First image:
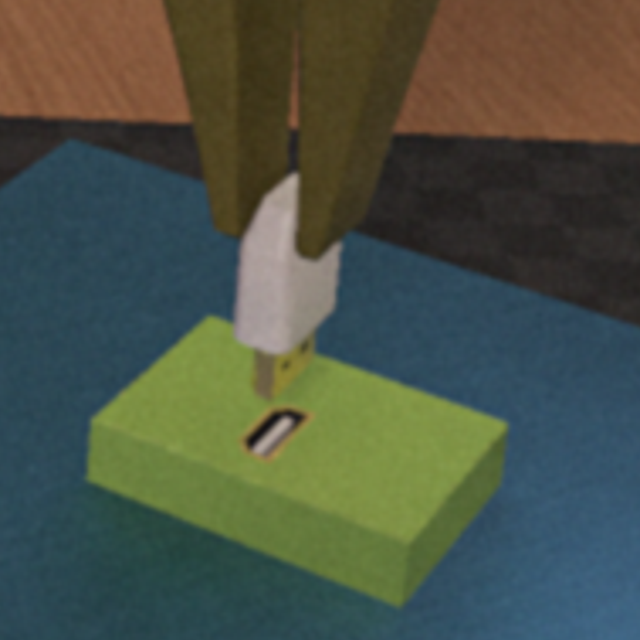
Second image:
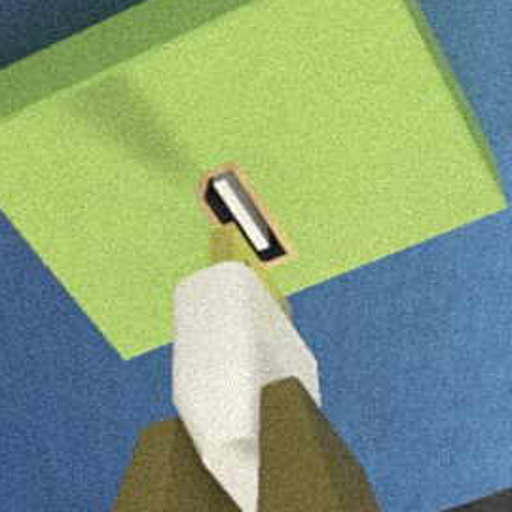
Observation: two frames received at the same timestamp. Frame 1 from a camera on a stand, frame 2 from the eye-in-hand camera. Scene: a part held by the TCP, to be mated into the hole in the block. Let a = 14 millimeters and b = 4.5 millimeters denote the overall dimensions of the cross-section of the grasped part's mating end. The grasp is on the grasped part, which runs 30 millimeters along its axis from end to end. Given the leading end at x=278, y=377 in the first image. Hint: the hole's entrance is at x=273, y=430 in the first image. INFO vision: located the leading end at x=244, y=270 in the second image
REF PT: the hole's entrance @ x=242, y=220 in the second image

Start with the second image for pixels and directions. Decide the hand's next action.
It's lined up and straight, so guide it straight in.
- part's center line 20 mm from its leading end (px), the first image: x=290, y=255
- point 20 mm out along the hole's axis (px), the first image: x=285, y=310
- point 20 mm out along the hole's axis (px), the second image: x=247, y=340
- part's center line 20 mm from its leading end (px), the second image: x=249, y=402
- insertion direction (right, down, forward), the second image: [-0.04, -0.67, 0.74]
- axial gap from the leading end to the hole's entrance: 9 mm
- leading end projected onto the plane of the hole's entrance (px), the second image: x=241, y=219
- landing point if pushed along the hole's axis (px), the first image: x=273, y=430
